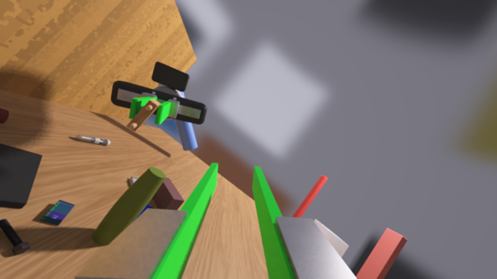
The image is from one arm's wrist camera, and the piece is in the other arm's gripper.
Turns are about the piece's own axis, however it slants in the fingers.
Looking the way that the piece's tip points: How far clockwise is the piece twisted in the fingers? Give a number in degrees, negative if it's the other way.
-26
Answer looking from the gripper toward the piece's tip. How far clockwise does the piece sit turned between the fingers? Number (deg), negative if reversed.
-26
